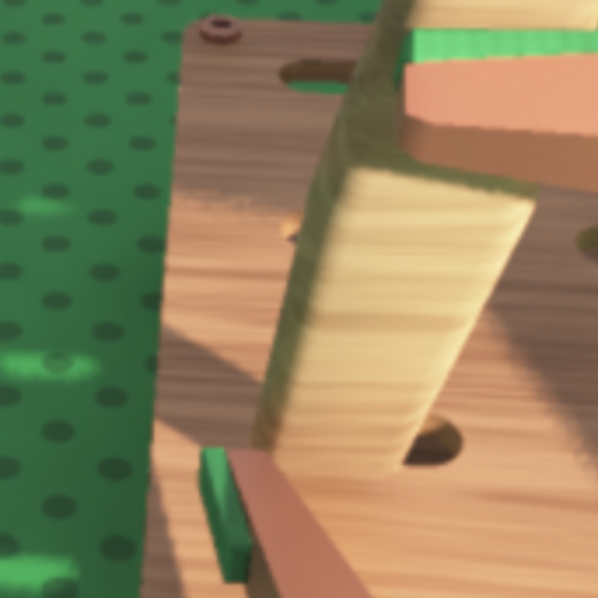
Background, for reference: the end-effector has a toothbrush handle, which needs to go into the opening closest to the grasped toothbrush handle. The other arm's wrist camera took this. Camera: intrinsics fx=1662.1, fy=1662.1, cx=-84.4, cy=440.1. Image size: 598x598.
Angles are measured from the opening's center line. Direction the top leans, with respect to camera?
Toward the camera.
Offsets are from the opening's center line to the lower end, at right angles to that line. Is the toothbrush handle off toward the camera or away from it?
toward
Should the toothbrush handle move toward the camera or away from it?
away
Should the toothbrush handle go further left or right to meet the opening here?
right
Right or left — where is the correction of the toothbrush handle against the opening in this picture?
Right
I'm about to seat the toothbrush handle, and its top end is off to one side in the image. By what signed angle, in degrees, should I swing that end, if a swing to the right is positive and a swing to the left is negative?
-4°
